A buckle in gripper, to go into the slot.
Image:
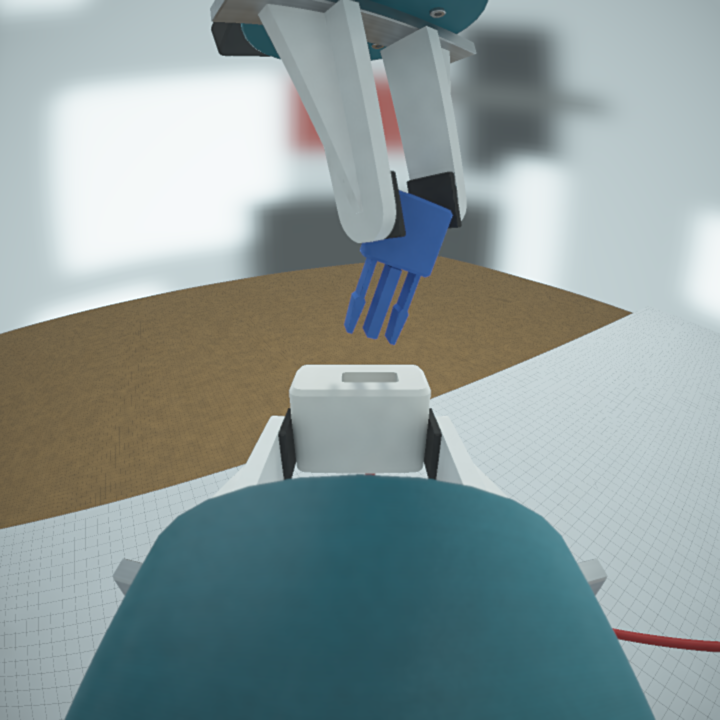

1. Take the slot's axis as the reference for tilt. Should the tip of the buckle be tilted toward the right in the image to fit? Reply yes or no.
yes

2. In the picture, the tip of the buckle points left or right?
left

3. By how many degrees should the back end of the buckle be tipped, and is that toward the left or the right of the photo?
18°, toward the left.

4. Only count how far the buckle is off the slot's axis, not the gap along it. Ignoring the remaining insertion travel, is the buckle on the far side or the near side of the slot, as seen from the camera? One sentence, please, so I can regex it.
It is on the far side.

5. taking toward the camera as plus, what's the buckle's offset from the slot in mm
-3.5 mm
